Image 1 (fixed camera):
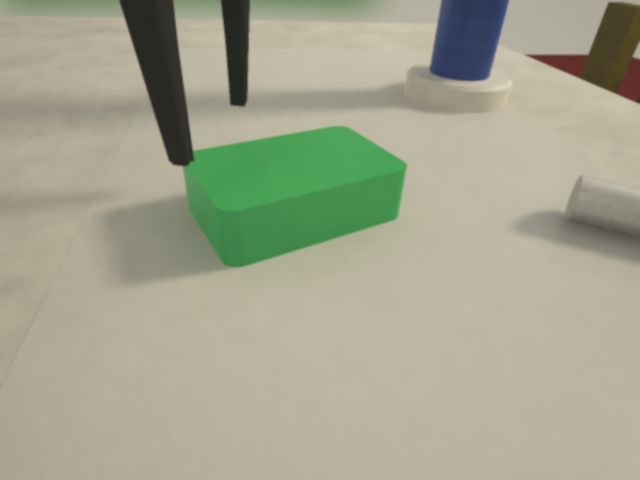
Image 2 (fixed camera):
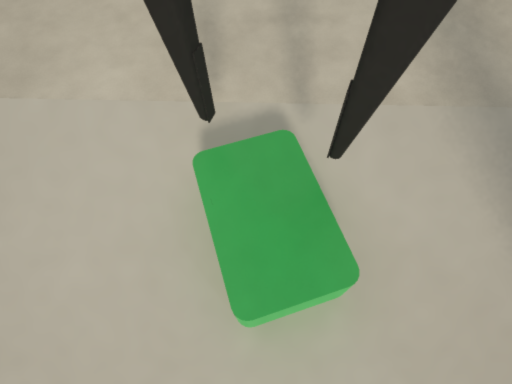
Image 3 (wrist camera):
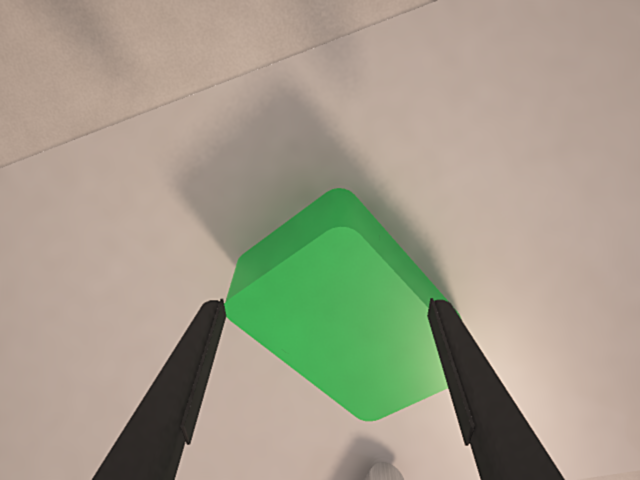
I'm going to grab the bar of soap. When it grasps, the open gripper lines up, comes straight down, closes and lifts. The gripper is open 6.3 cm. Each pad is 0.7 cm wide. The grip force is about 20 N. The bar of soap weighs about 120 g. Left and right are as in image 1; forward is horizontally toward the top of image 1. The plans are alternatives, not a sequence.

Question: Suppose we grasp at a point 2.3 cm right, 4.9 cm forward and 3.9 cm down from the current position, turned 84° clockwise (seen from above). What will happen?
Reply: A finger hits the bar of soap on the way in.

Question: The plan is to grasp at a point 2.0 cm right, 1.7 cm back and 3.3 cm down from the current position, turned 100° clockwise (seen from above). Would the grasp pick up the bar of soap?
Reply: No.
